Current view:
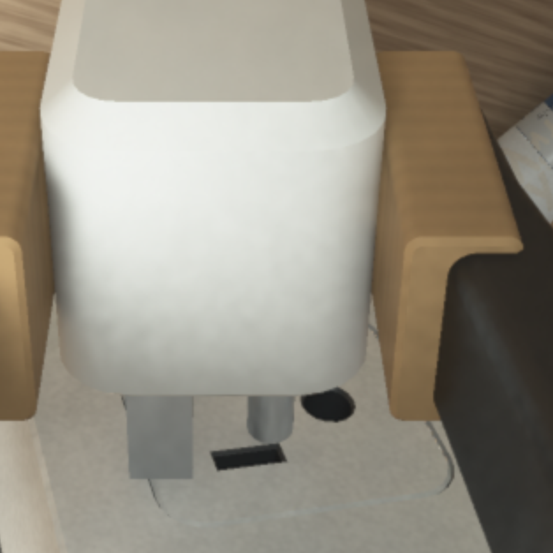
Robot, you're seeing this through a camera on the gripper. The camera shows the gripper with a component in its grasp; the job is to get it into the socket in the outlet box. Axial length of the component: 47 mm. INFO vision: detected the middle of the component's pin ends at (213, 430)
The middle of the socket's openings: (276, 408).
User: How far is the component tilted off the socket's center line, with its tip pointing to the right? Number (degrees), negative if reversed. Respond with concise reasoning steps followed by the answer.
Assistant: Tip at (213, 430)
30 mm back along its center line: (213, 191)
If it were straight, that would be at (247, 189)
The difference has a component of 33.8 px to the left
At about 10.93 px/mm, that's 33.8 / 10.93 = 3.1 mm
Its rear end leans asin(3.1 / 30) = 6° that way, so its tip points to the right
Answer: 6
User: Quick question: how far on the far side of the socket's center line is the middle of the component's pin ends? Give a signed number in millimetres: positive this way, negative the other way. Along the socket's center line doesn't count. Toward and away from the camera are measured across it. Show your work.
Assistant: Tip at (213, 430), socket at (276, 408)
Gap along the axis ≈ 1.1 mm
Pushed straight in, it lands at (211, 438)
Its miss has a component of 40.1 px nearer to the camera
Scale that way ≈ 6.53 px/mm
Offset = 40.1 / 6.53 = 6.1 mm
Answer: -6.1
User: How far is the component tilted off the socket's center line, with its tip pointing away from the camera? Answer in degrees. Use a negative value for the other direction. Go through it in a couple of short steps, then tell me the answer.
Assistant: If it were straight, the component would be seen about 47° from end-on
It's seen about 45° from end-on
Its rear end leans 47 - 45 = 2° nearer to the camera, so its tip points further from the camera
Answer: 2
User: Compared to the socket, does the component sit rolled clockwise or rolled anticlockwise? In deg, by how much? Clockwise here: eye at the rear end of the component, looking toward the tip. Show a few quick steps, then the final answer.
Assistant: Across its tip, its midline runs from (133, 430) to (292, 430)
Matched to the socket, that would run from (135, 446) to (288, 415)
So it's rolled about 16° clockwise
Answer: Clockwise, 16 degrees
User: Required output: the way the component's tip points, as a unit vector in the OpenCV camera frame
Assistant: [0.00, 0.83, 0.55]
